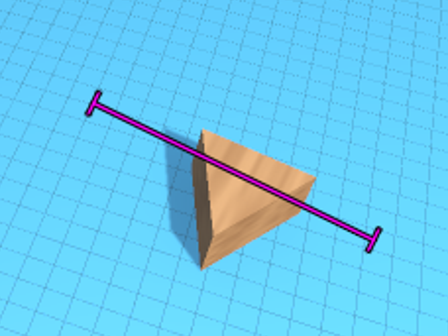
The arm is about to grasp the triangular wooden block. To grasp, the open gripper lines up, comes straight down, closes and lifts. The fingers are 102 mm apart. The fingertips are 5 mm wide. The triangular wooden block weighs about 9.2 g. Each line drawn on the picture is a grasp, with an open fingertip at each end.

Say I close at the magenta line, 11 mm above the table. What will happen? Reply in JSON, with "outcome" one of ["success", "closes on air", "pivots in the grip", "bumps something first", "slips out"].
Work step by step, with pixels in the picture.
Open fingertips: (93, 103) and (373, 240)
Way in: clear.
The fingers overlap it by 9 mm from their tips.
Width at the pads: 36 mm
Once gripped, the pads press on it about 5° from head-on.
Weight: about 9.2 g
Center of mass: (237, 197), 9 mm horizontally from the middle of where it's gripped
The pads can hold that.
Answer: {"outcome": "success"}
